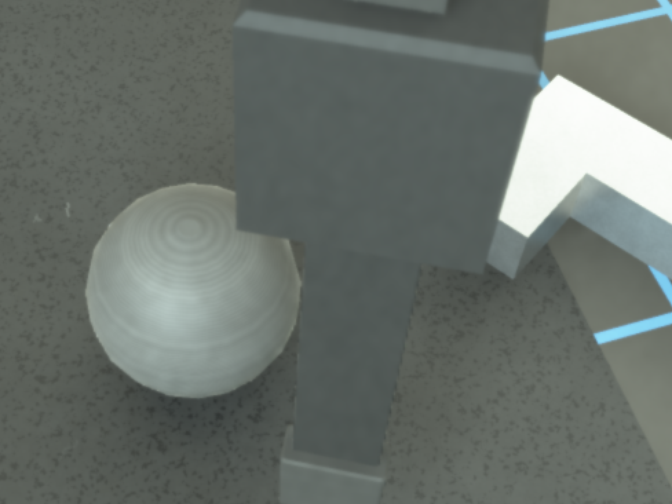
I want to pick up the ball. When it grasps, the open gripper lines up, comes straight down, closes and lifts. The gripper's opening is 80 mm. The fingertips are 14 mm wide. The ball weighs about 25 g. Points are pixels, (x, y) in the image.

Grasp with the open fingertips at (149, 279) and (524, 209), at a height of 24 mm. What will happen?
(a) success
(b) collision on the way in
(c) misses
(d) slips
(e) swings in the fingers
b
